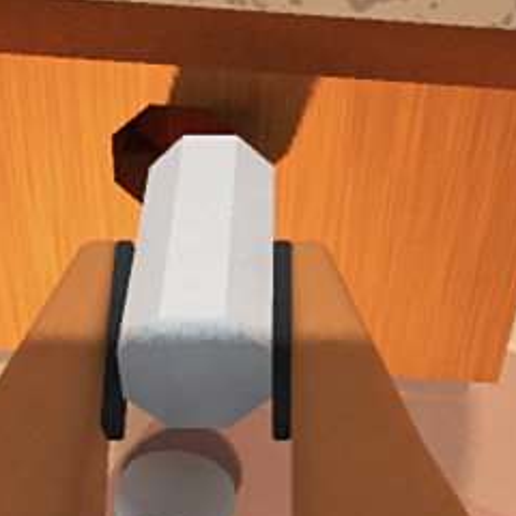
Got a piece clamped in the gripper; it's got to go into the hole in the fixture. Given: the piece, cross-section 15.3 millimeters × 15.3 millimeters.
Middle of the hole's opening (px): [179, 163]
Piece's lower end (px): [213, 189]
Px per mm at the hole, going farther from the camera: 6.3
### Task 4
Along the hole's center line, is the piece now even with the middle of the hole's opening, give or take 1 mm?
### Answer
No
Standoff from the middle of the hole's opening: 6.0 mm
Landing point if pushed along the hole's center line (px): [217, 161]
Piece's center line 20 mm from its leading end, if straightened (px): [197, 295]
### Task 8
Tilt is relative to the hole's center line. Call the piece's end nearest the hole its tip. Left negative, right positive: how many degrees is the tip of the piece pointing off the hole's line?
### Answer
-2°
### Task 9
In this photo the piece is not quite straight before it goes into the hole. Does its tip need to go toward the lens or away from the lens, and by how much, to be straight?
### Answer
Toward the lens, 3°
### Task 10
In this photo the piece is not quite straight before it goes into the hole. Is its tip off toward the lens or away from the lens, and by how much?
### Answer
Away from the lens, 3°
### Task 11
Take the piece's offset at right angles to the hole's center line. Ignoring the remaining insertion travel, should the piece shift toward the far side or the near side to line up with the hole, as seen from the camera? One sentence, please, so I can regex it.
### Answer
It should shift toward the far side.
